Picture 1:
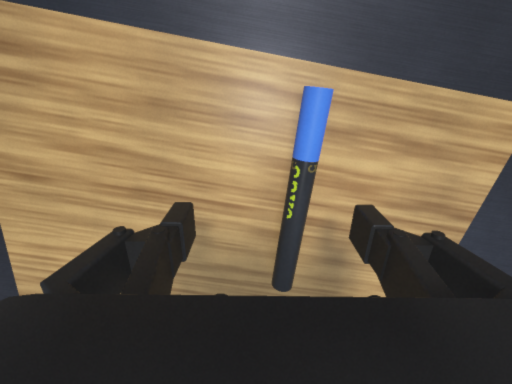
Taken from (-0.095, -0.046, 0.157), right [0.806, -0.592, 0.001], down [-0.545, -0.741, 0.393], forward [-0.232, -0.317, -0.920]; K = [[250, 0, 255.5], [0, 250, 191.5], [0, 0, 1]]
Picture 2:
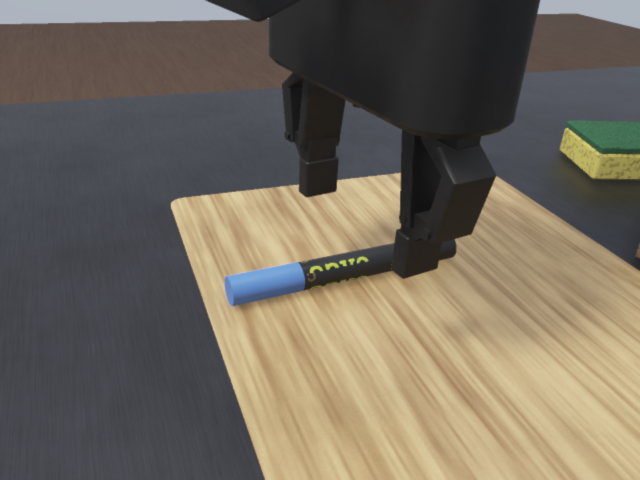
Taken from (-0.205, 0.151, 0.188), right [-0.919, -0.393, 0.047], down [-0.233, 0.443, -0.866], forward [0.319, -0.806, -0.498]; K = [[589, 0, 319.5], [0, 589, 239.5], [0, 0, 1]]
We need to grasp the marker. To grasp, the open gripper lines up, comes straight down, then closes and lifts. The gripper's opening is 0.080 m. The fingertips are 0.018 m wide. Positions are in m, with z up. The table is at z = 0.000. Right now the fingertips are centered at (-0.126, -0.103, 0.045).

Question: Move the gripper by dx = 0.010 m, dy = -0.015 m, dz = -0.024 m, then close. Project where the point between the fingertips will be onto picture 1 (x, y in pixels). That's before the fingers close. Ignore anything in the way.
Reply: (297, 210)

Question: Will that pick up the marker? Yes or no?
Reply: No
